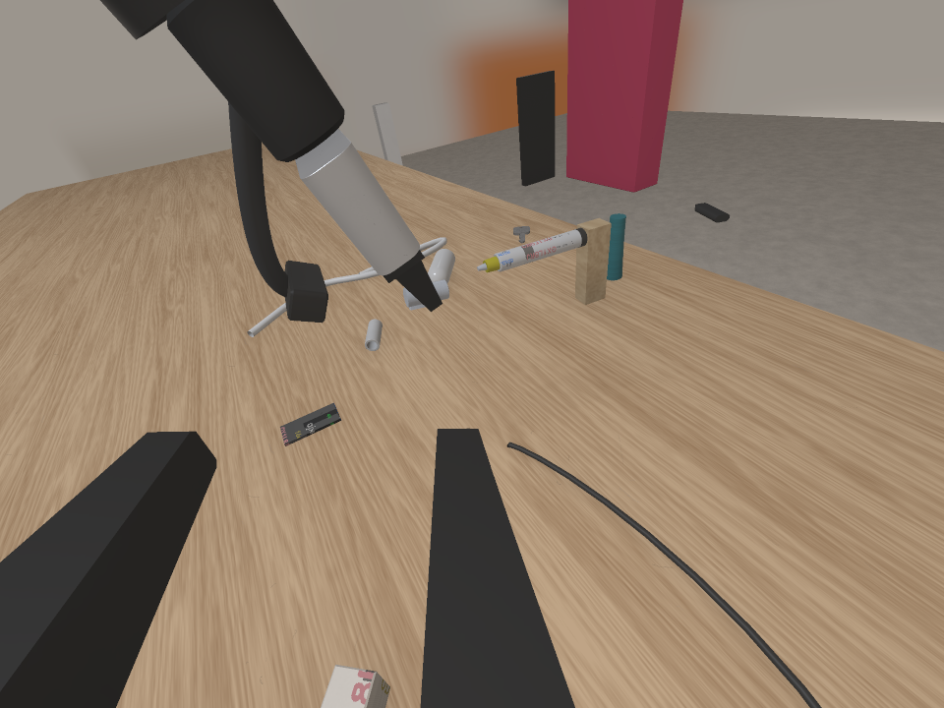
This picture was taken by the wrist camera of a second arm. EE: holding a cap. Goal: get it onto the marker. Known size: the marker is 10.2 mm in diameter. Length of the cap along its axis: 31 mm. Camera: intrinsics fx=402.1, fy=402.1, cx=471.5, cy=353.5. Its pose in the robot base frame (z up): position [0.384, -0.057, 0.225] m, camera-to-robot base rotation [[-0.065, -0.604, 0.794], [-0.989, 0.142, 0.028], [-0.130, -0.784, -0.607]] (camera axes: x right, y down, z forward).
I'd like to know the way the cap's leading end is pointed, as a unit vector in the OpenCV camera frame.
[0.92, -0.25, 0.30]

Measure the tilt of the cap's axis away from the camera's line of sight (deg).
74.2°

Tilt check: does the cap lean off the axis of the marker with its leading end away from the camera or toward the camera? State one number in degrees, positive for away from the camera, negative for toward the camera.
3.1

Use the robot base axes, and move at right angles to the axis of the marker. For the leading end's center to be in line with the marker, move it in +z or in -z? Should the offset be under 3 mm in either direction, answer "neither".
+z

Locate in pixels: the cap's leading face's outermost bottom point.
(448, 298)

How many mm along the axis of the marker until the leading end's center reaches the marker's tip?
24.0 mm

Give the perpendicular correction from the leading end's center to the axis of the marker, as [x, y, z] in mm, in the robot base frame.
[-7.1, -2.4, 12.1]

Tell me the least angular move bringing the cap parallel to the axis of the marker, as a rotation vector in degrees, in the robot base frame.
[-6, -2, 0]

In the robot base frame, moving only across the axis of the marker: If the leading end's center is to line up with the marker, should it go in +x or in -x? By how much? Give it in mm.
-x, 7.1 mm

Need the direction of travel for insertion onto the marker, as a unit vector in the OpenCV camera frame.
[0.92, -0.33, 0.23]

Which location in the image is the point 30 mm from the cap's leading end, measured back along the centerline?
(407, 297)

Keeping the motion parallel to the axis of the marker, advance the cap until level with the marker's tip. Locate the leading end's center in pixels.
(475, 279)

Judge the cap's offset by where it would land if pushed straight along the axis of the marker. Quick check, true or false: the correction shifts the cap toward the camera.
True

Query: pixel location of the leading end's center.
(446, 289)

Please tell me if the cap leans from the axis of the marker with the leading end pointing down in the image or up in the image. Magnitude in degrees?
Down, 5.2°
